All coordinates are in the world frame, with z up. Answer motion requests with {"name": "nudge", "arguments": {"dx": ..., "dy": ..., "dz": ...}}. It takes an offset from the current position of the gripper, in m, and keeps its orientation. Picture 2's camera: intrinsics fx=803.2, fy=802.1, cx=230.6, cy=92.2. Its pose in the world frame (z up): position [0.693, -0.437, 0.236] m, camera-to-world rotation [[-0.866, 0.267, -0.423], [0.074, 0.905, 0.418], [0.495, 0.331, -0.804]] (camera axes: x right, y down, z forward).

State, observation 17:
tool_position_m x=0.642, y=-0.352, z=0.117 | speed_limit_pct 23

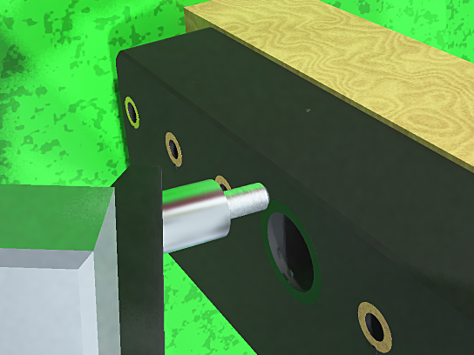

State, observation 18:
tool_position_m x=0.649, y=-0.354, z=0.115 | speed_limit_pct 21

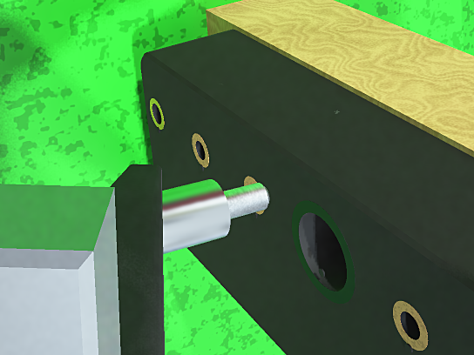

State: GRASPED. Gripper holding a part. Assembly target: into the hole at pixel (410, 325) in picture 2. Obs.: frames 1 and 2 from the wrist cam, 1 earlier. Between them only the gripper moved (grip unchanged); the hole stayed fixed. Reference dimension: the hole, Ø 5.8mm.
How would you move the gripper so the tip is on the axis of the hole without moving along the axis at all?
{"name": "nudge", "arguments": {"dx": 0.000, "dy": 0.025, "dz": 0.024}}

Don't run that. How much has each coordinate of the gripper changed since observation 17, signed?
x=0.007, y=-0.002, z=-0.002
